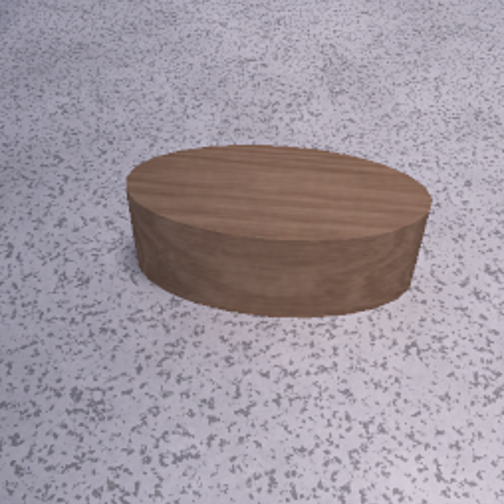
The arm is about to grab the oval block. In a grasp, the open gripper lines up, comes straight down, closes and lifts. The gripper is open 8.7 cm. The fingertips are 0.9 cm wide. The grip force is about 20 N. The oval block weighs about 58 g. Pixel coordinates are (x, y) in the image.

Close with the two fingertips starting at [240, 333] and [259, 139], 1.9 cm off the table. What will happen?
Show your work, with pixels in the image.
Way in: clear.
The fingers overlap it by 1.3 cm from their tips.
Width at the pads: 4.3 cm
Once gripped, the pads press on it head-on.
Weight: about 58 g
Center of mass: [275, 228], 0.7 cm horizontally from the middle of where it's gripped
The pads can hold that.
Answer: It's held firmly, and lifts cleanly.
